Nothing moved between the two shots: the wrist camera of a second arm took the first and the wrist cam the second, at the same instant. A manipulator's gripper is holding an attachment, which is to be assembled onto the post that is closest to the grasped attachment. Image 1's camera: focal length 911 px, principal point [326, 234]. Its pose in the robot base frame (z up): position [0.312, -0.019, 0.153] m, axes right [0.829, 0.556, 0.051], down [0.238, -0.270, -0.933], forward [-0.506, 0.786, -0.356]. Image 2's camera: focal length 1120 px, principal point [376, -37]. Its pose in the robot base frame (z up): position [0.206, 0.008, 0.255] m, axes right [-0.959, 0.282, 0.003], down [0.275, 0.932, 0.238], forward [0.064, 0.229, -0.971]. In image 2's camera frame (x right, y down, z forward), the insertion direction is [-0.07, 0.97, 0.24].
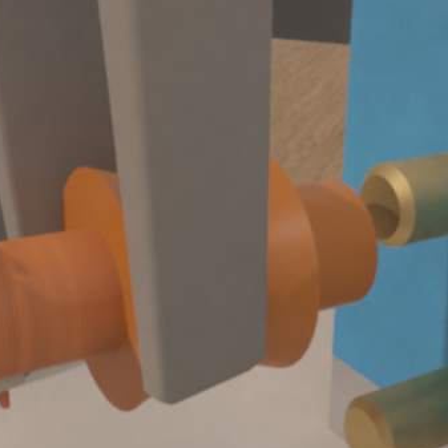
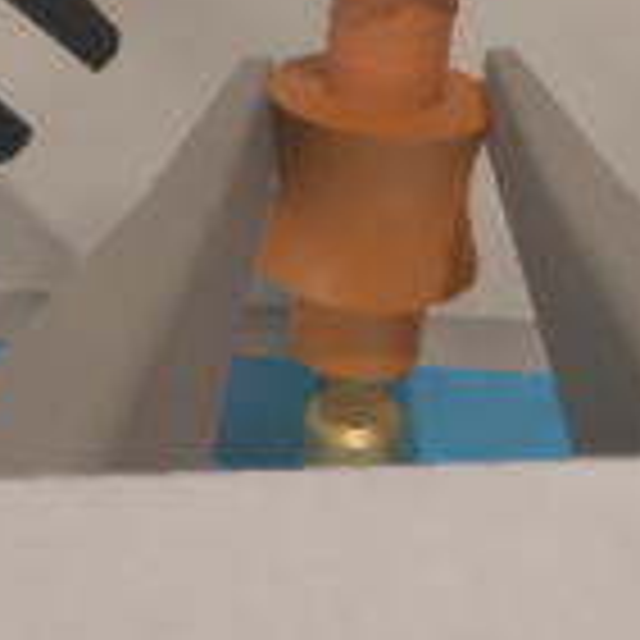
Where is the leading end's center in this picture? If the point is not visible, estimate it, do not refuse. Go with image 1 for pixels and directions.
[342, 241]
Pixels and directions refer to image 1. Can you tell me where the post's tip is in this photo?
[378, 207]
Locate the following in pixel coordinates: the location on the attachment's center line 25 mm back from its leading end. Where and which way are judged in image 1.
[208, 268]
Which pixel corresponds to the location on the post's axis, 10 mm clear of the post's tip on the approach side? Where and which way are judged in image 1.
[331, 216]
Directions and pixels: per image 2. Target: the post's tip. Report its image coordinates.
[353, 405]
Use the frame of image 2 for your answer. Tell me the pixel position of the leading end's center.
[355, 343]
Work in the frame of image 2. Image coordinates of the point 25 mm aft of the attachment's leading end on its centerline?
[371, 196]
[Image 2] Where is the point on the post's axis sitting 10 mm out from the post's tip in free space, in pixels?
[357, 348]
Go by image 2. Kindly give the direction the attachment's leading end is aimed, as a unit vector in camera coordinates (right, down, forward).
[-0.10, 0.97, 0.24]
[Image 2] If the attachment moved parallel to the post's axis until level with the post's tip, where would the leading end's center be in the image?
[352, 387]
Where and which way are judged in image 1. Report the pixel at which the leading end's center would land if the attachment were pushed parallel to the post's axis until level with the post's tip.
[378, 233]
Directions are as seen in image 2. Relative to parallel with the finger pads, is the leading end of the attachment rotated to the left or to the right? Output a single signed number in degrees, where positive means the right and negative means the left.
-8
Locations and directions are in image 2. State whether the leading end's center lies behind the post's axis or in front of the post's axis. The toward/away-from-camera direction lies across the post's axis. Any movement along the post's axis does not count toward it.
behind
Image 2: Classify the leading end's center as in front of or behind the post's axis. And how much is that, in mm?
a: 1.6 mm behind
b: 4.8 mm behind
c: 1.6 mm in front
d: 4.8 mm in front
b
